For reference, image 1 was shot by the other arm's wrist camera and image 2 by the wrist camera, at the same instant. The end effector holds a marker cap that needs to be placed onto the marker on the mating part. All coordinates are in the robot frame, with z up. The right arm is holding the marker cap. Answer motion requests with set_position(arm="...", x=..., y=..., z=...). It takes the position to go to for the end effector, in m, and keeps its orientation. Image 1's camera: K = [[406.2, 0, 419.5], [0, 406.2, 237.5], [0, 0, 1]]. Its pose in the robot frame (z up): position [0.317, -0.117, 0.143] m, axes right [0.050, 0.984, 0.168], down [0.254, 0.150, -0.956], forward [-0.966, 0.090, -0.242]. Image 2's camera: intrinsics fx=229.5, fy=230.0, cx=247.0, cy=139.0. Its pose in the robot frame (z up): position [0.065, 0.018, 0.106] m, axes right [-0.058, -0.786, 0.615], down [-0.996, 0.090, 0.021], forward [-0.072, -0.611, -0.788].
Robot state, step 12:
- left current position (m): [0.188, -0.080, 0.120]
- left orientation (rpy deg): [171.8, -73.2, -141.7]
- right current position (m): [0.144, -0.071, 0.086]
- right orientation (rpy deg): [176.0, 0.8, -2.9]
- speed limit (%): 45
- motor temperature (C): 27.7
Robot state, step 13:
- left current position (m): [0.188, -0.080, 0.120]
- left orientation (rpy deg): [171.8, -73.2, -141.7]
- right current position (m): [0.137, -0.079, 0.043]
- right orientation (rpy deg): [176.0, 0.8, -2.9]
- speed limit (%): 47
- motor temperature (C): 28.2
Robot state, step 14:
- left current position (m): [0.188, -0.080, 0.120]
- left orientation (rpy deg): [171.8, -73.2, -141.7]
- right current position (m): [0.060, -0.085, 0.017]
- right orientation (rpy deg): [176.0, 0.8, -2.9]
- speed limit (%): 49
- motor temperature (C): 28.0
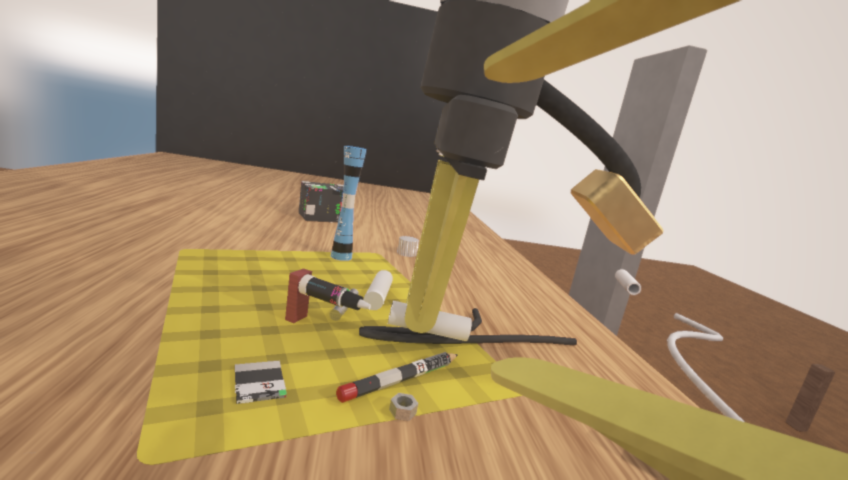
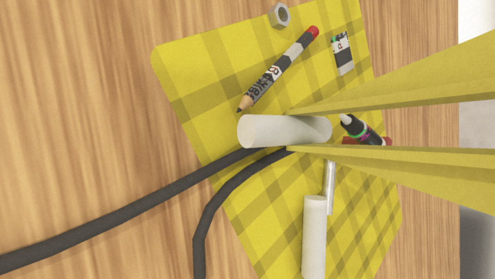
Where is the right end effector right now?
[0.060, -0.085, 0.017]
